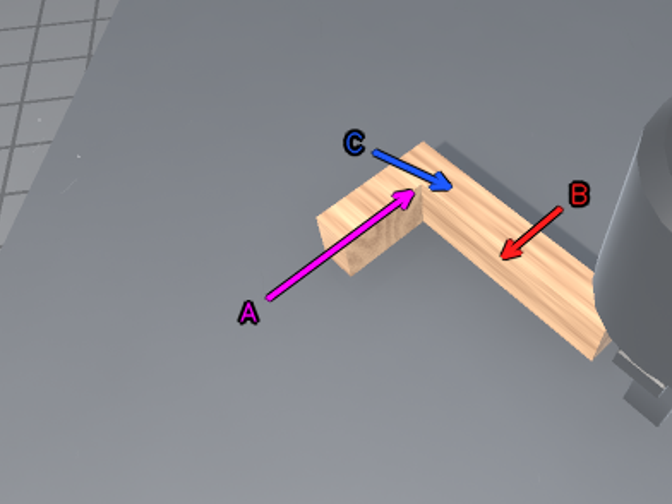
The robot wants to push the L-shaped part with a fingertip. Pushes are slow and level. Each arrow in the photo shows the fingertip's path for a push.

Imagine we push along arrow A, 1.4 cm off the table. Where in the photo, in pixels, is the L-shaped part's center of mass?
(467, 238)

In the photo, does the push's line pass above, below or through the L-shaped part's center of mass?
Above it

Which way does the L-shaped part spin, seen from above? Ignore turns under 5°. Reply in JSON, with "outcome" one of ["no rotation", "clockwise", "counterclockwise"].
{"outcome": "clockwise"}
